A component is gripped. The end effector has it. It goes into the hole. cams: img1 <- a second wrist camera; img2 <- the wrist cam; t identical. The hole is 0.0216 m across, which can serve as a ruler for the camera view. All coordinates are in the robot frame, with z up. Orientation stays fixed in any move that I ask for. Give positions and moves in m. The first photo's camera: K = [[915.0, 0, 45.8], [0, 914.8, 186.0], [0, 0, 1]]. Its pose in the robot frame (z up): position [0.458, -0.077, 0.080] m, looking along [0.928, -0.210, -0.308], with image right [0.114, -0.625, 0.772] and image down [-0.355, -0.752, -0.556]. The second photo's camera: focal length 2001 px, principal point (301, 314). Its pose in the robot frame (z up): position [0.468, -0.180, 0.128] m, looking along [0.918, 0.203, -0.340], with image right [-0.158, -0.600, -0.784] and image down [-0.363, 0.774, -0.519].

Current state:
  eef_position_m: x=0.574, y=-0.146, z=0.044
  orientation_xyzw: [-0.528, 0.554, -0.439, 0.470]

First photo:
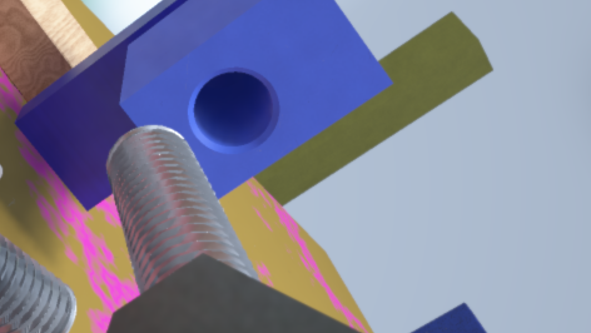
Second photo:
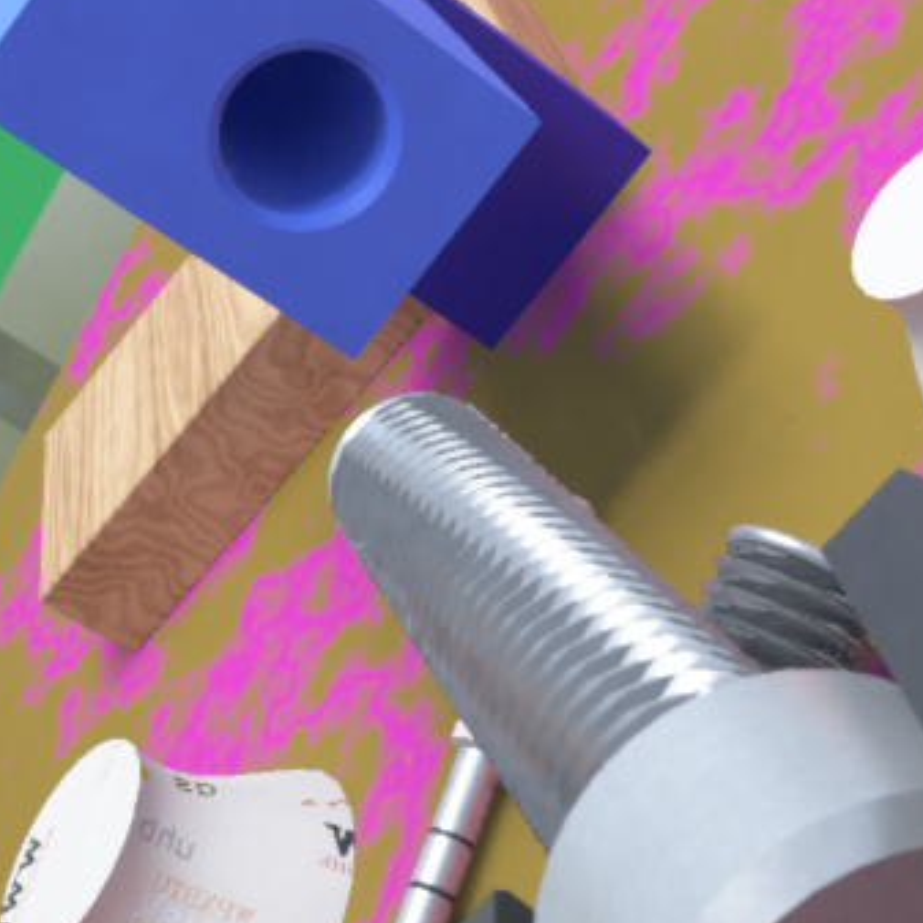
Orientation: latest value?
[-0.528, 0.554, -0.439, 0.470]
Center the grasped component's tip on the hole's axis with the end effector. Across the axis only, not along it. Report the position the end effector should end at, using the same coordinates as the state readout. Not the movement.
x=0.574, y=-0.162, z=0.060
